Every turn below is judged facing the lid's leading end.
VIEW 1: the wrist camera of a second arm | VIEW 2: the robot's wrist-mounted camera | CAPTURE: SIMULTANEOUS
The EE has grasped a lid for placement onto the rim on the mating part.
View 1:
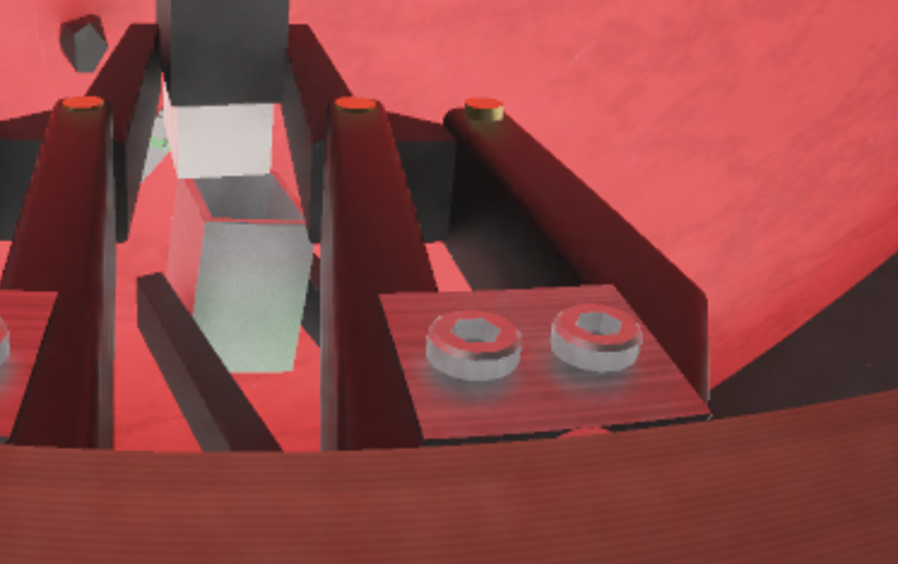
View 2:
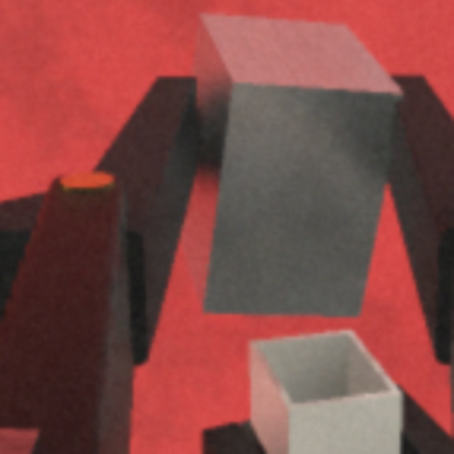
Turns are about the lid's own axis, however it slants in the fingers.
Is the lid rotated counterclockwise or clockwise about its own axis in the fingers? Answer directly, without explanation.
clockwise
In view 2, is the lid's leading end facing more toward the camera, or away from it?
away
